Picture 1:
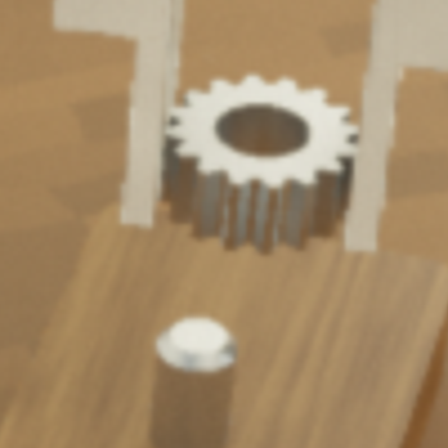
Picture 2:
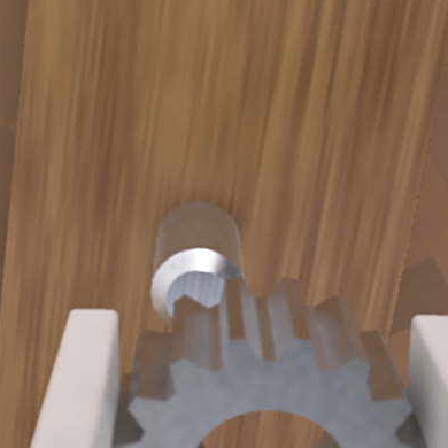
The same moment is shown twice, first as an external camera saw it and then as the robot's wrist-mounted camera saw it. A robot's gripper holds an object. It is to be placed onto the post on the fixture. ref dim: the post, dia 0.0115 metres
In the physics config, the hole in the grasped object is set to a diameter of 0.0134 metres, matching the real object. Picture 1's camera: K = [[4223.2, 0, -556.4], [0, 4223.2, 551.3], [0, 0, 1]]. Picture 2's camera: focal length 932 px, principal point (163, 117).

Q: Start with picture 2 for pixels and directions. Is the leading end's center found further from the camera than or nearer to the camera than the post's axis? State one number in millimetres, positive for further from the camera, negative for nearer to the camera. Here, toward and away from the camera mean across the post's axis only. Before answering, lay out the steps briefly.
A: Picture 2: leading end at (259, 405), post at (198, 300)
Picture 1: leading end at (255, 198), post at (198, 335)
Let g be the gap along the axis, d the offset away from picture 2's camera, and s the offset to the right in picture 2
s ≈ 5.7 mm
In picture 2 it looks 9.6 mm out along the axis: 0.43 g + 0.9 d - 0.05 s = 9.6
In picture 1 it looks 19.7 mm out along the axis: 0.8 g - 0.61 d + 0.01 s = 19.7
Solving: g = 24.1 mm, d = -0.5 mm
Answer: -0.5
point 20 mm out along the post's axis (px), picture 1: (210, 222)
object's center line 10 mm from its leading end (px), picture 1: (261, 139)
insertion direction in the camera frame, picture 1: [0.03, 0.76, 0.65]
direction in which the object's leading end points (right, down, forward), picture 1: [0.03, 0.76, 0.65]
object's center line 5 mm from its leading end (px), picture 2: (263, 436)
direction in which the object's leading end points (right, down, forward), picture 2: [0.04, -0.25, 0.97]
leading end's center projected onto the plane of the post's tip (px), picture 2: (246, 293)
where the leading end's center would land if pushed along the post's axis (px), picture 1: (239, 336)
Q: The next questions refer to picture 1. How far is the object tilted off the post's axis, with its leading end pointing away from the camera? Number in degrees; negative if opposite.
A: 0
